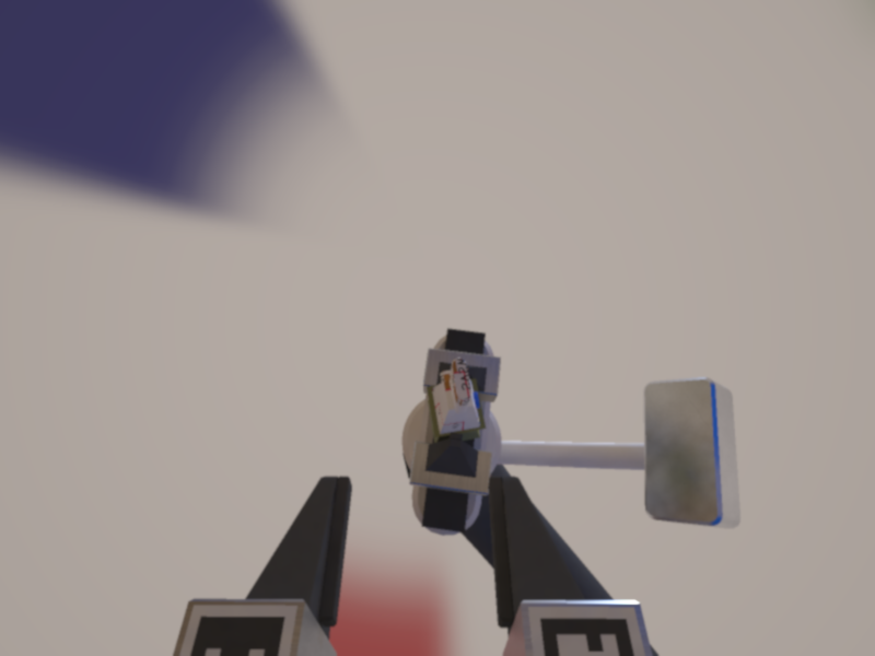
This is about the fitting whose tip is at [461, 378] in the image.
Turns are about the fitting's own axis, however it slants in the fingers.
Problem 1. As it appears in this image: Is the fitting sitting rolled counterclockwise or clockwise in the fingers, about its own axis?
counterclockwise
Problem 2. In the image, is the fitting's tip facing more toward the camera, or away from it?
toward
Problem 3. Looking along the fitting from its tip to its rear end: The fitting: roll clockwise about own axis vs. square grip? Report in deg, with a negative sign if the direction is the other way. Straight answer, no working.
-17
